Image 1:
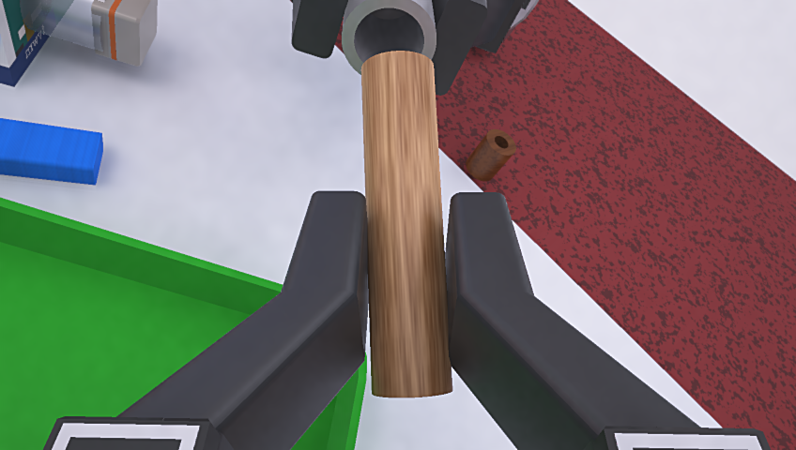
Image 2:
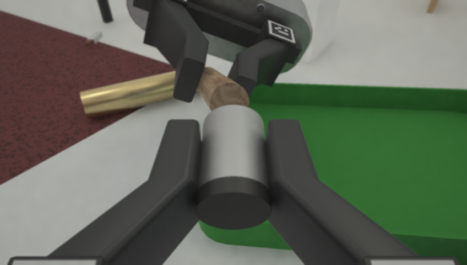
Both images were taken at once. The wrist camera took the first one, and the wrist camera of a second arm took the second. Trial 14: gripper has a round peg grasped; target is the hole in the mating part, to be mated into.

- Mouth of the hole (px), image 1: x=389, y=42
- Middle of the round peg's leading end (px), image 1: x=397, y=69
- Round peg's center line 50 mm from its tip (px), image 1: x=409, y=336
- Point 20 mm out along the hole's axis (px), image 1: x=390, y=98
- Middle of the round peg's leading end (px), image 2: x=229, y=102
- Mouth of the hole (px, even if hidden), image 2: x=233, y=127
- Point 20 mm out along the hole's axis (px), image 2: x=233, y=88
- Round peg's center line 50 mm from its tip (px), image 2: x=209, y=82
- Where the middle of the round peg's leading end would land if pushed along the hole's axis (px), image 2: x=229, y=125
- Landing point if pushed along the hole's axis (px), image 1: x=396, y=40

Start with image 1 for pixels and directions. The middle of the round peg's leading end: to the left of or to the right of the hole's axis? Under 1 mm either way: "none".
Right

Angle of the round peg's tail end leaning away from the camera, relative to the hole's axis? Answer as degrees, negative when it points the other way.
32

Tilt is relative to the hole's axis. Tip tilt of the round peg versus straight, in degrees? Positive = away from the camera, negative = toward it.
-32°

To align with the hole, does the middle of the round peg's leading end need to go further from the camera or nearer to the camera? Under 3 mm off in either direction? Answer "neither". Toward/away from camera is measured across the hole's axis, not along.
neither

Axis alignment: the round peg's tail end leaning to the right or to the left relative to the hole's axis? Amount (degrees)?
Right, 1 degree

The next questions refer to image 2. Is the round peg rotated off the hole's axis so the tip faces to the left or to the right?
Right

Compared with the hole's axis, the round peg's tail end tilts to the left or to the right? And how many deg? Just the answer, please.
Left, 12 degrees
